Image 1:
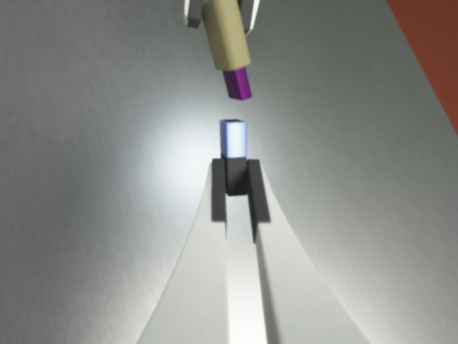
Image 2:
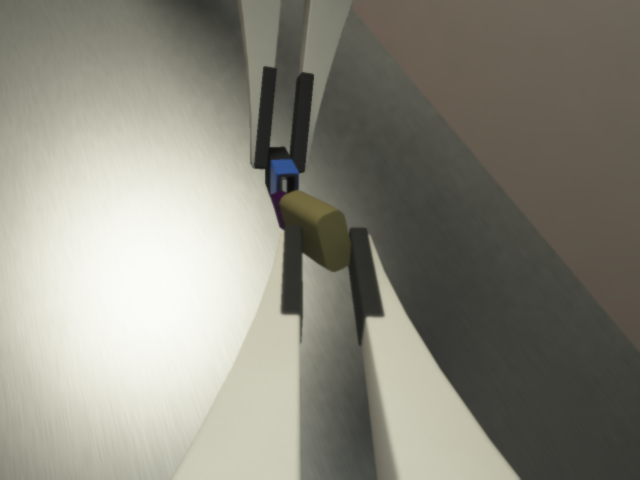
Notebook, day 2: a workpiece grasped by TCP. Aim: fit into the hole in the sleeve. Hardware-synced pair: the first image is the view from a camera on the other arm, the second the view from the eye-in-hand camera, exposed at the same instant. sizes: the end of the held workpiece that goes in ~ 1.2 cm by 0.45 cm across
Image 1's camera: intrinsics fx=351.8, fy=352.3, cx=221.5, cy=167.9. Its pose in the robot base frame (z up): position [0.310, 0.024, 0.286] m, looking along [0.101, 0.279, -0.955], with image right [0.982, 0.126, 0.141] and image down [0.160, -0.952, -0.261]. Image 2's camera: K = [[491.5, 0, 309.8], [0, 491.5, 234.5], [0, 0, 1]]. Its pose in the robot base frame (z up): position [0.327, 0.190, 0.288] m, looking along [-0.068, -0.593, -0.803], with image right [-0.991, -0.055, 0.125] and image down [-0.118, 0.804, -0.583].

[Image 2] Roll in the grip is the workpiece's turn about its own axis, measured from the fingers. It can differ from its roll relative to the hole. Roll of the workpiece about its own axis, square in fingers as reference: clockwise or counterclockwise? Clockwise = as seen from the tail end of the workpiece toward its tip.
Counterclockwise
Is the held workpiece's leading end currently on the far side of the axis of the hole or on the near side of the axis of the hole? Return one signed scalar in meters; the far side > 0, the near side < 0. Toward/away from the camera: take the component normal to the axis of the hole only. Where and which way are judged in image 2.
0.000
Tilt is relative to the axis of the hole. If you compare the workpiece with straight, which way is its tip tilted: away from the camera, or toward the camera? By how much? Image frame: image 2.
Away from the camera, 3 degrees
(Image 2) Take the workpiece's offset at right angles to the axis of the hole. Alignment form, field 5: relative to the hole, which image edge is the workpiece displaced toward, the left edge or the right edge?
Left edge
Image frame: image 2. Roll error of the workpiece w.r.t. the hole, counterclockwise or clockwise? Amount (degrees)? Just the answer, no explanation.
14 degrees counterclockwise
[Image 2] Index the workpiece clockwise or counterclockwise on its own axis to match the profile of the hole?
Clockwise
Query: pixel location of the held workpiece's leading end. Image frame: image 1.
(240, 97)
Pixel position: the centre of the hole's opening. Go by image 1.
(232, 120)
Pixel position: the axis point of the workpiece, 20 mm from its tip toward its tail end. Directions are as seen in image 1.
(227, 45)
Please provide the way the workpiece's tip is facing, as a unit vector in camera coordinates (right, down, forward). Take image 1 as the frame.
[0.26, 0.89, 0.39]
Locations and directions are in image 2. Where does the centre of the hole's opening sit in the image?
(287, 193)
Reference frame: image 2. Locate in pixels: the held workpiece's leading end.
(280, 209)
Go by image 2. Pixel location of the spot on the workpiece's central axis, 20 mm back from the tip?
(308, 225)
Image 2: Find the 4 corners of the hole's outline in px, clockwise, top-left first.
(280, 177), (294, 176), (294, 210), (280, 210)
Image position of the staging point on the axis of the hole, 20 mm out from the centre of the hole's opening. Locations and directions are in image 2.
(298, 219)
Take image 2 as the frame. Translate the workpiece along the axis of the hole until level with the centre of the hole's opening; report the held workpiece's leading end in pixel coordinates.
(276, 198)
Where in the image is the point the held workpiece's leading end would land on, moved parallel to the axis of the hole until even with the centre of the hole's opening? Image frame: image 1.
(240, 120)
